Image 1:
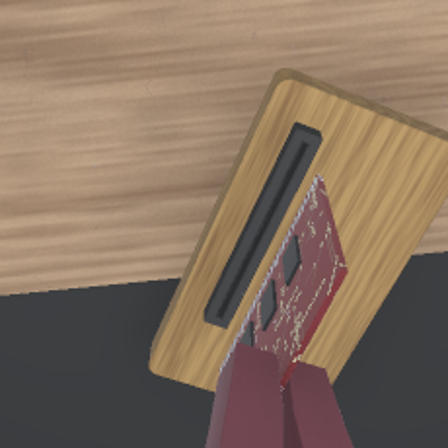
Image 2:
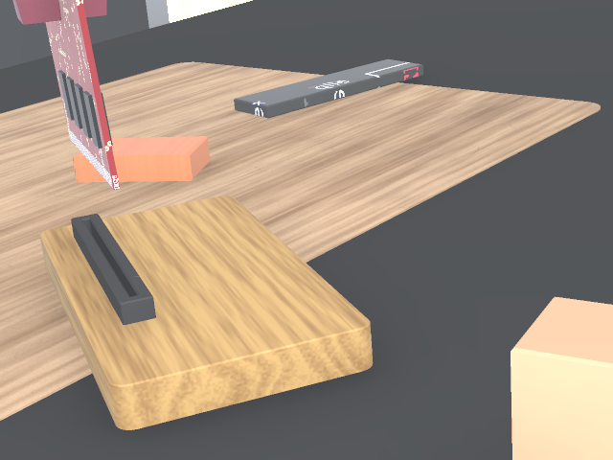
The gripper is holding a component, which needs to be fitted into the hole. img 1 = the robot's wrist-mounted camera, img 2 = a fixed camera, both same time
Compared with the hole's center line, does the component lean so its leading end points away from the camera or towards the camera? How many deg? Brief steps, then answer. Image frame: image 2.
Leading end at [92, 162]
30 mm back along its center line: [70, 54]
If it were straight, that would be at [76, 54]
The difference has a component of 0.8 px away from the camera
At about 0.66 px/mm, that's 0.8 / 0.66 = 1.2 mm
Its rear end leans asin(1.2 / 30) = 2° that way, so its leading end points towards the camera
=> 2 deg towards
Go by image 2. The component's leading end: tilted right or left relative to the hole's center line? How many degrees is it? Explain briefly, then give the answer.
Leading end at [92, 162]
30 mm back along its center line: [70, 54]
If it were straight, that would be at [76, 54]
The difference has a component of 5.4 px left
At about 3.83 px/mm, that's 5.4 / 3.83 = 1.4 mm
Its rear end leans asin(1.4 / 30) = 3° that way, so its leading end points right
=> 3 deg right
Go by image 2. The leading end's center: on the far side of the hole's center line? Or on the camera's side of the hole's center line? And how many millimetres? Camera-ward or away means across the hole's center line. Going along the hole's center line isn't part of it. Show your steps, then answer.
Image 2: leading end at [92, 162], hole at [107, 253]
Image 1: leading end at [267, 278], hole at [259, 236]
Let g be the gap along the axis, d the offset away from image 2's camera, and s the offset to the right in image 2
s ≈ -0.2 mm
In image 2 it looks 25.3 mm out along the axis: 0.94 g + 0.35 d = 25.3
In image 1 it looks 11.7 mm out along the axis: 0.52 g - 0.69 d + 0.5 s = 11.7
Solving: g = 26.0 mm, d = 2.5 mm
=> 2.5 mm to the far side
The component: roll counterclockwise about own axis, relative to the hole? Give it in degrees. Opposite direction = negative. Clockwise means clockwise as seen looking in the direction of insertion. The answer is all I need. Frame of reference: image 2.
0
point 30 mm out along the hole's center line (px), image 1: [264, 294]
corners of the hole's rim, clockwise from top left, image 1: [301, 145], [307, 147], [222, 317], [217, 315]
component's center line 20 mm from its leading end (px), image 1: [270, 321]
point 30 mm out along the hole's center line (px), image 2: [91, 150]
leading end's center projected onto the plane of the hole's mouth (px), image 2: [106, 250]
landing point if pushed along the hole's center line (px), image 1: [262, 230]
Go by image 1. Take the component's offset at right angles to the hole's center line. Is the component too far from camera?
No
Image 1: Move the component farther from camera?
Yes
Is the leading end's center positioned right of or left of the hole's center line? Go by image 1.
right
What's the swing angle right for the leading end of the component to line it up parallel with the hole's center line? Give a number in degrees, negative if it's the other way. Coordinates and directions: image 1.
-1
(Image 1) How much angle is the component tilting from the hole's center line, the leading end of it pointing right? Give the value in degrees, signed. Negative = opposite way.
1
